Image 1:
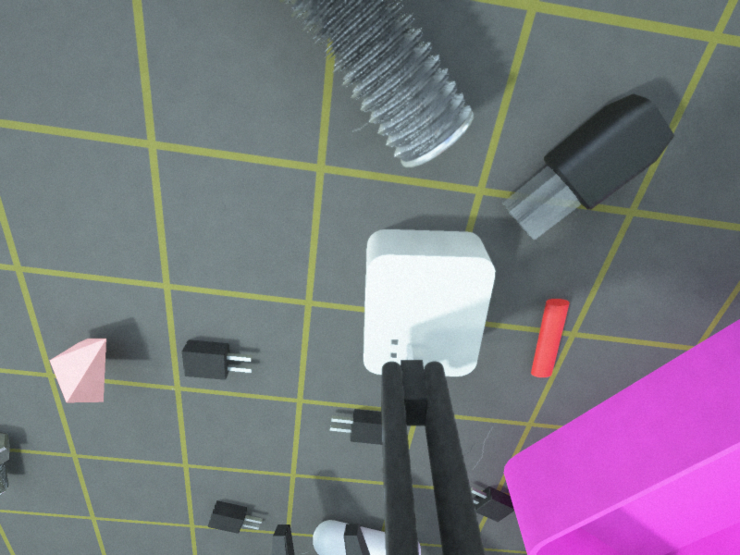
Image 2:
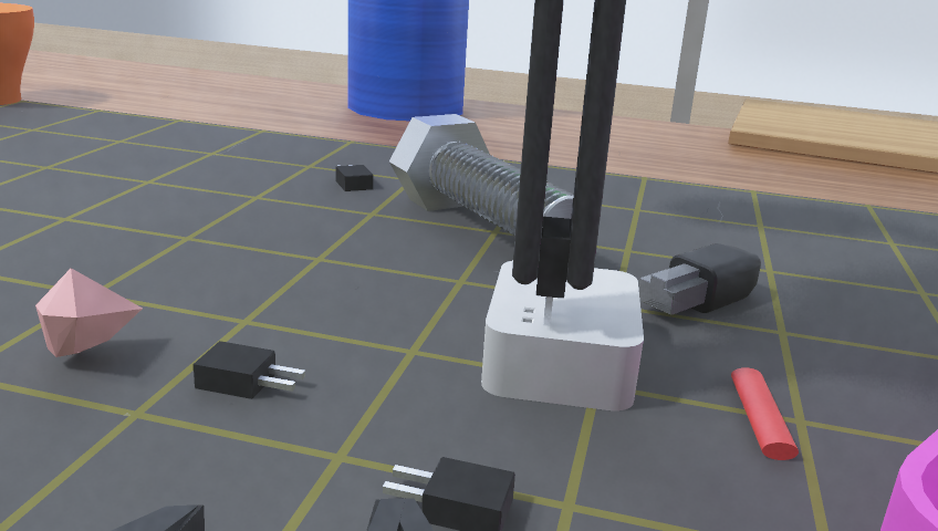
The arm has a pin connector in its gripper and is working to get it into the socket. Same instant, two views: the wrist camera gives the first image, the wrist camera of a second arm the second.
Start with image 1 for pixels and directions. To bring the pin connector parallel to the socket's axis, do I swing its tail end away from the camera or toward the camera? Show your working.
If it were straight, the pin connector would be seen about 41° from end-on
It's seen about 44° from end-on
Its tail end leans 44 - 41 = 3° away from the camera, so its leading end points toward the camera
Answer: Toward
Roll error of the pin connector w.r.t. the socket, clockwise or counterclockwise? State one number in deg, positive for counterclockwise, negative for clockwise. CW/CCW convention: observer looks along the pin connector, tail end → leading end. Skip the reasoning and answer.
+2
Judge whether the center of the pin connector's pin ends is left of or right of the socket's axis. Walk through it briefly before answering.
Leading end at (408, 353), socket at (394, 349)
Gap along the axis ≈ 0.3 mm
Pushed straight in, it lands at (408, 352)
Its miss has a component of 13.5 px right
Scale that way ≈ 3.33 px/mm
Offset = 13.5 / 3.33 = 4.1 mm
Answer: Right
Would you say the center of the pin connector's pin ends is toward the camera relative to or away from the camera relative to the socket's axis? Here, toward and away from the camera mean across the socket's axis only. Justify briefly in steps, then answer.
Image 1: leading end at (408, 353), socket at (394, 349)
Image 2: leading end at (547, 317), socket at (528, 314)
Let g be the gap along the axis, d the offset away from image 1's camera, and s the offset to the right in image 1
s ≈ 4.0 mm
In image 1 it looks 1.4 mm out along the axis: 0.65 g + 0.76 d - 0.02 s = 1.4
In image 2 it looks -0.2 mm out along the axis: 0.9 g - 0.43 d + 0.04 s = -0.2
Solving: g = 0.4 mm, d = 1.6 mm
Answer: Away
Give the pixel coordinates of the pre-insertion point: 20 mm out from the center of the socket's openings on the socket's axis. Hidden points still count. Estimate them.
(398, 399)
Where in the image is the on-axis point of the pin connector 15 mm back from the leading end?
(412, 391)
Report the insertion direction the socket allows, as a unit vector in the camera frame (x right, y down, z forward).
[0.00, -0.52, 0.86]
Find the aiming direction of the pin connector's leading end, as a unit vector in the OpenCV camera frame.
[0.00, -0.56, 0.83]
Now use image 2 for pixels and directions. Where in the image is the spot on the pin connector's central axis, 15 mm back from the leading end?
(553, 257)
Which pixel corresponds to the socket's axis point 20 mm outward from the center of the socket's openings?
(536, 232)
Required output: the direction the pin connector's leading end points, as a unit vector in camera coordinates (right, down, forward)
[-0.05, 0.90, 0.44]
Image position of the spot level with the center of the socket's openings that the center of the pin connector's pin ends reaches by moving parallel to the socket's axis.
(547, 319)
